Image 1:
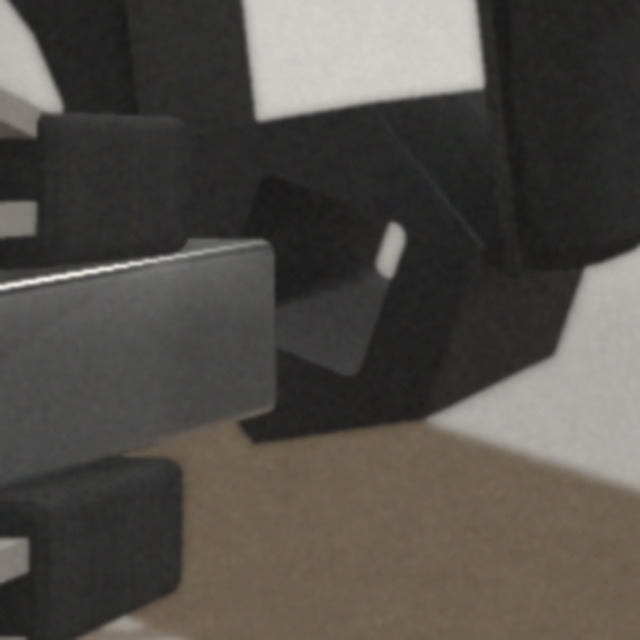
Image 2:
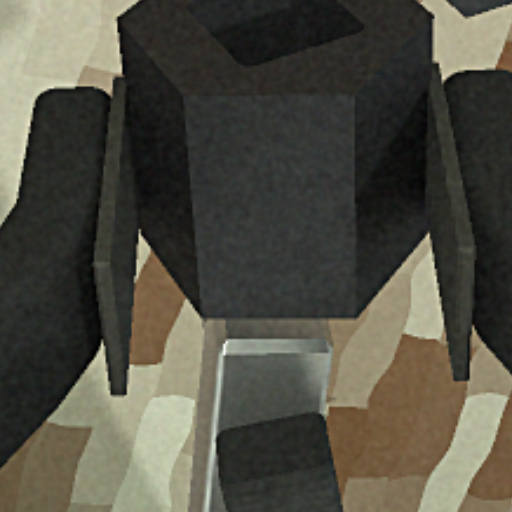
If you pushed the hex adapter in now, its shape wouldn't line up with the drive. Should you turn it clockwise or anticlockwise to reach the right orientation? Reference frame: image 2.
Turn it clockwise.
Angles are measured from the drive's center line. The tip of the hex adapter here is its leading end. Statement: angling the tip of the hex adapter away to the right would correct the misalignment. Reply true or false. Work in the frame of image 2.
false
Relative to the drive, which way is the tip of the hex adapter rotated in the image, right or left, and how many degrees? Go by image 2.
Right, 7 degrees
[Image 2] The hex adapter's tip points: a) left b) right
b
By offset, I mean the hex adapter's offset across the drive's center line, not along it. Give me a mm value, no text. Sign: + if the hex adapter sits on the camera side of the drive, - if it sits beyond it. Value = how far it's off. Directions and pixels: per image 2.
2.0
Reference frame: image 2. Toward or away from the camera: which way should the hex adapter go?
Away from the camera
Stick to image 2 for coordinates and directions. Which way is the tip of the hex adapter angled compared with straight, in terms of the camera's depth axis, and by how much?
Away from the camera, 3°
